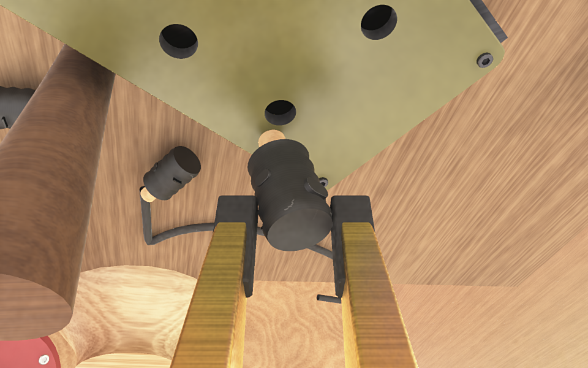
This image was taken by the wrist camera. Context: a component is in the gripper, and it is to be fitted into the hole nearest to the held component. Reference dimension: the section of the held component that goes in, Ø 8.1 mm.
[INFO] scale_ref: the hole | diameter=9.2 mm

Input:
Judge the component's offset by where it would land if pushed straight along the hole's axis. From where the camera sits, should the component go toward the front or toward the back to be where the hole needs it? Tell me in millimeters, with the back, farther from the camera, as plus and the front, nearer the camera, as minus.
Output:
-7 mm
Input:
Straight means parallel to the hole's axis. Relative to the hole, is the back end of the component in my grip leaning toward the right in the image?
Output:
Yes
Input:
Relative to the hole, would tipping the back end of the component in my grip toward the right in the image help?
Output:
No
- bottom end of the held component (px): (271, 139)
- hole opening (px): (280, 113)
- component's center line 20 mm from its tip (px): (286, 188)
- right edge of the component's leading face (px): (283, 137)
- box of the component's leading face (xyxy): [258, 129, 283, 149]
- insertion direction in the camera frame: [-0.11, -0.73, 0.67]
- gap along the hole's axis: 3 mm
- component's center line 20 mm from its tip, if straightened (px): (277, 189)
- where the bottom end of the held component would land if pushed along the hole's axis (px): (270, 134)
